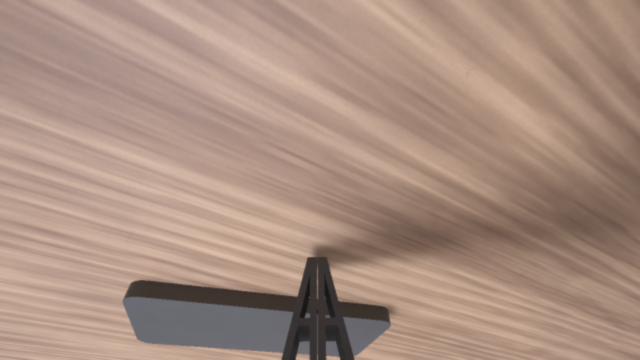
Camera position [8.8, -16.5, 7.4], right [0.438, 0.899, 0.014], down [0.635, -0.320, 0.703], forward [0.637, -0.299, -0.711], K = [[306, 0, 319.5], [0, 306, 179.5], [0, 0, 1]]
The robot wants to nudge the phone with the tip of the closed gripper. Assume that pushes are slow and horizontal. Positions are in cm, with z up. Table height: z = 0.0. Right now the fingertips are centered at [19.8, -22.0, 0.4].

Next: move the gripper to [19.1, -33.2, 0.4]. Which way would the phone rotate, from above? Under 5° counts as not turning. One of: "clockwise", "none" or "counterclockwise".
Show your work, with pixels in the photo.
The push goes from [317, 267] to [124, 310].
In the photo, it goes mostly left.
The center of mass is at [261, 325].
The push's line passes above the center of mass.
Pushing left, above the center of mass, turns it counterclockwise.
Answer: counterclockwise

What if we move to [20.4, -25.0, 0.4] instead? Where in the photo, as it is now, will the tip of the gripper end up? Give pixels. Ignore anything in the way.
[265, 286]

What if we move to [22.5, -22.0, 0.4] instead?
[340, 291]

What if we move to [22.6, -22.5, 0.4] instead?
[331, 294]
